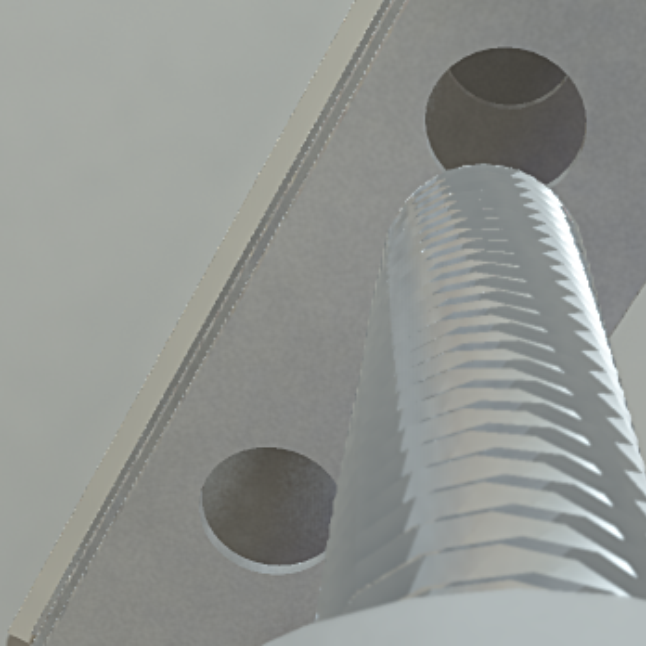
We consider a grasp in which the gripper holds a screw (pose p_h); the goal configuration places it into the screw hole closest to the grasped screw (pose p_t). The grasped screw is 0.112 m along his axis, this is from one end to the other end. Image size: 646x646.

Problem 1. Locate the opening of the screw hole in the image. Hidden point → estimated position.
[505, 125]
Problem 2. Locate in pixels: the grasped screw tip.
[483, 257]
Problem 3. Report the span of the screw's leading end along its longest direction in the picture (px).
183 px
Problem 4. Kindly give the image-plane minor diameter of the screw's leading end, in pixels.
175 px
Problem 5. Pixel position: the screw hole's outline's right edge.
[586, 130]
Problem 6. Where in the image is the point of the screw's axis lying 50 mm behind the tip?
[493, 485]
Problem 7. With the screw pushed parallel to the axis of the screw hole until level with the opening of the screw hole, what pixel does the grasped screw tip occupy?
[493, 121]
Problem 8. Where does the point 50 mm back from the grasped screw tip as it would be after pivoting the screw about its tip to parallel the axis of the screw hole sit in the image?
[459, 574]
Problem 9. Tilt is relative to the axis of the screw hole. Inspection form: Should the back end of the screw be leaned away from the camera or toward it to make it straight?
The back end should be leaned 8° away from the camera.
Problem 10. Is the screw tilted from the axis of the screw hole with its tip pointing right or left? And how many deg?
left, 2°
